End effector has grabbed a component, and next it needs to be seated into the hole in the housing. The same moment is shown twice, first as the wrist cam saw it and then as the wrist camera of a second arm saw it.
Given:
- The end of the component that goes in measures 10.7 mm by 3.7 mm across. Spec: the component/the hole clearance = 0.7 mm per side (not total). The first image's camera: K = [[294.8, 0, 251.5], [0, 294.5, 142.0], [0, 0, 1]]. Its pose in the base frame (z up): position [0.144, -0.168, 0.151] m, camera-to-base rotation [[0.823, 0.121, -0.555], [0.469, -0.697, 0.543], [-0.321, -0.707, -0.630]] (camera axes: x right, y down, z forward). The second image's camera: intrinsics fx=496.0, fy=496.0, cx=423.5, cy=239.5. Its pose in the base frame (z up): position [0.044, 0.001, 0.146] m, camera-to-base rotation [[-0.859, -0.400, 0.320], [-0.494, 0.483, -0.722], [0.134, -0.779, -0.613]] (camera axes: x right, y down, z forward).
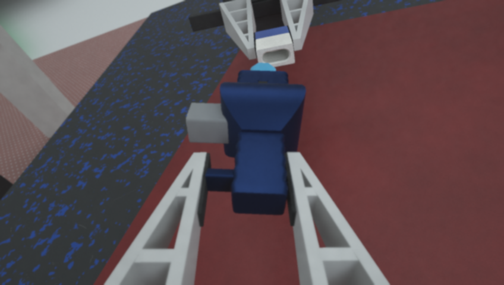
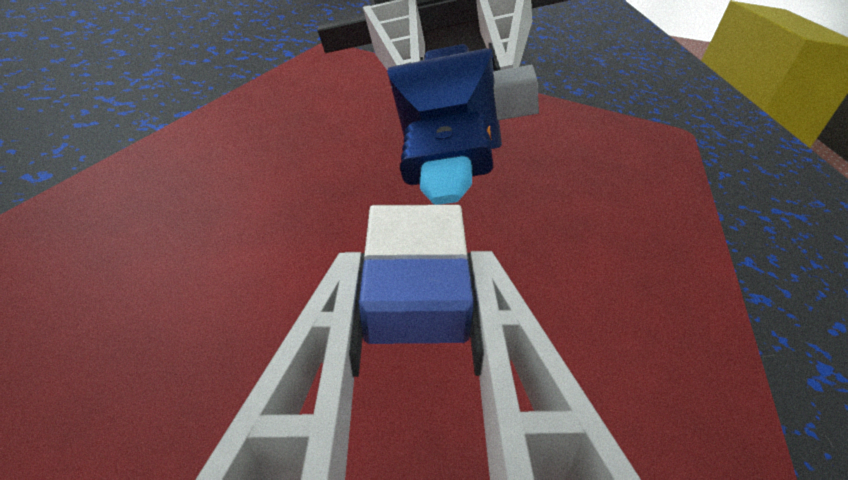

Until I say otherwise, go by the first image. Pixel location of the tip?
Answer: (263, 64)
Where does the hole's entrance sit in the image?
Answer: (275, 56)
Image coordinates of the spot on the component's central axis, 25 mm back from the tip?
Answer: (262, 95)
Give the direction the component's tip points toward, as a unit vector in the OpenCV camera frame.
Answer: [0.04, -0.65, 0.76]
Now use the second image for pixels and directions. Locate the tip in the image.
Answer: (445, 199)
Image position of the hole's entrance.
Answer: (415, 226)
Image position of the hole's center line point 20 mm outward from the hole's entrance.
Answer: (415, 167)
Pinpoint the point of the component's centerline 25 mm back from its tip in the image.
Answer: (446, 137)
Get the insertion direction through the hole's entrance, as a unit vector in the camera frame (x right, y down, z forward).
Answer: [0.02, 0.64, -0.76]
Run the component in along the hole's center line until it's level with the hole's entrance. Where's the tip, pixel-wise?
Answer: (447, 222)
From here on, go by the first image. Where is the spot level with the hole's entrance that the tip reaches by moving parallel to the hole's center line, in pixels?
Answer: (262, 57)
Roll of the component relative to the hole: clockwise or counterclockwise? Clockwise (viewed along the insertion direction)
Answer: Clockwise
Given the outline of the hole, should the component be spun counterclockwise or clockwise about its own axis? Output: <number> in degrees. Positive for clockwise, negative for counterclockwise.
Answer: -12
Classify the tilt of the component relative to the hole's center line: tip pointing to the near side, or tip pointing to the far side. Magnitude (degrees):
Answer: 0 deg
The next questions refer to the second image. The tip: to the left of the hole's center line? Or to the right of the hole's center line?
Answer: Right
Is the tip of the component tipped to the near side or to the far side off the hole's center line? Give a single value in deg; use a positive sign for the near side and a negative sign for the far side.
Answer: 0
